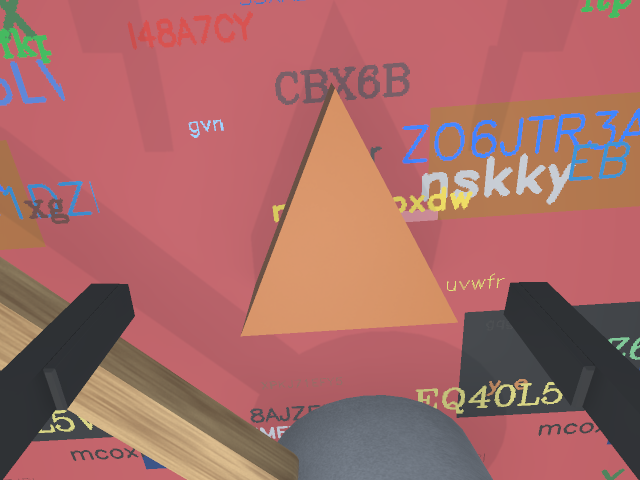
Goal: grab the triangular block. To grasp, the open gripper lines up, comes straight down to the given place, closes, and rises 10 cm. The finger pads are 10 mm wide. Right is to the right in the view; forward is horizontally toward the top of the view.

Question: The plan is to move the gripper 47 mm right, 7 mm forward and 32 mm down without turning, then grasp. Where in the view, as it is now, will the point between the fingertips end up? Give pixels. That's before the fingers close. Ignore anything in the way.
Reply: (464, 226)

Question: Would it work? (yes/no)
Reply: no
